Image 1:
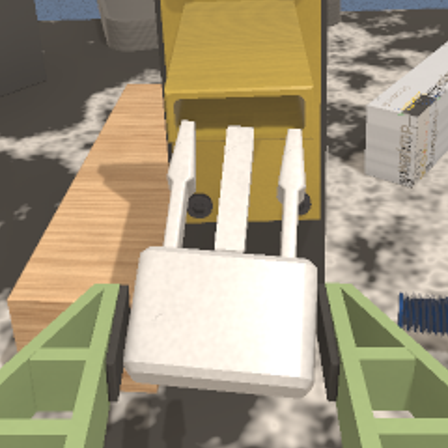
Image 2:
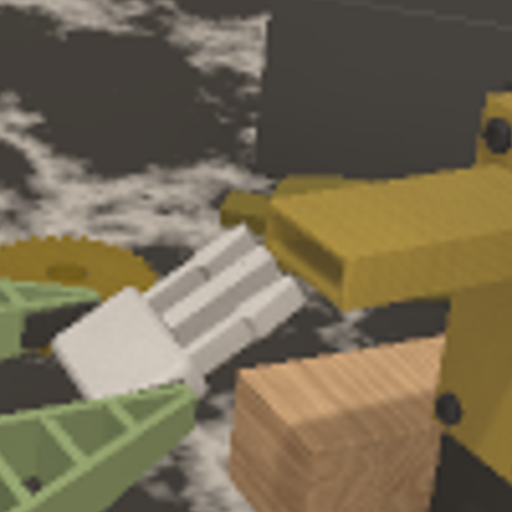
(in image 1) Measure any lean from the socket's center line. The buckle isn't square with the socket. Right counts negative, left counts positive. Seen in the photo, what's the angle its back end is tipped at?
5°

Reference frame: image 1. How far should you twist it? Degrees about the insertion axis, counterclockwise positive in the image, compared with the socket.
+4

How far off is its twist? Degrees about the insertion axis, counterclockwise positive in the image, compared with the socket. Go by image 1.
-4

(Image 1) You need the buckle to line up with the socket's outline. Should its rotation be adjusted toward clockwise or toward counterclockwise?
It should be adjusted toward counterclockwise.

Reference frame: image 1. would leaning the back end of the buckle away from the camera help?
no

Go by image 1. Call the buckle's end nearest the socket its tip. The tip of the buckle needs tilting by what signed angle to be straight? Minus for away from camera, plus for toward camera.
-34°

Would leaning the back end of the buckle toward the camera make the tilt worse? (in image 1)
No
